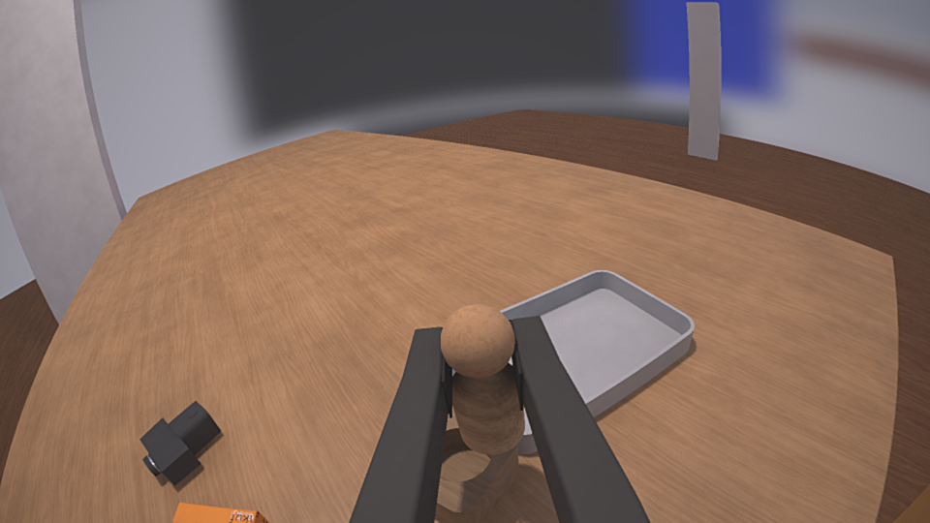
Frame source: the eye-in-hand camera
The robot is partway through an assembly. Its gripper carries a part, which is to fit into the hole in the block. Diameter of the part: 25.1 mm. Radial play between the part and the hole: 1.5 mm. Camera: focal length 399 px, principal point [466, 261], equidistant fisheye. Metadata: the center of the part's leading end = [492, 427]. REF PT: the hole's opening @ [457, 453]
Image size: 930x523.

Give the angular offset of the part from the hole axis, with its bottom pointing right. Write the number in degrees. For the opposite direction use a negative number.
2
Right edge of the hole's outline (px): [491, 448]
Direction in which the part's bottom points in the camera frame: [0.14, 0.83, 0.54]
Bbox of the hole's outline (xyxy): [424, 428, 491, 481]

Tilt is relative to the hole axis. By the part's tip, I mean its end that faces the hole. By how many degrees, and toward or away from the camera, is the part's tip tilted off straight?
5 degrees, away from the camera.

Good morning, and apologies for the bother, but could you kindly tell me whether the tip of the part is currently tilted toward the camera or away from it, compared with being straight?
Away
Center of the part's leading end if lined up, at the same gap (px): [452, 431]
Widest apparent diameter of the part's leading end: 62 px
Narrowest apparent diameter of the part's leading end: 50 px

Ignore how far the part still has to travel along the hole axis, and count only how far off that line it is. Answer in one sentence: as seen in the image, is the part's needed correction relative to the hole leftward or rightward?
Its needed correction is leftward.

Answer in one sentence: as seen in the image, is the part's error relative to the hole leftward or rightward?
Its error is rightward.
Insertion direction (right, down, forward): [0.11, 0.87, 0.47]
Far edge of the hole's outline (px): [454, 428]
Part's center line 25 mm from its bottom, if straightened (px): [487, 384]
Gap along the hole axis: 15.7 mm
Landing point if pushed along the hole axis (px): [495, 450]
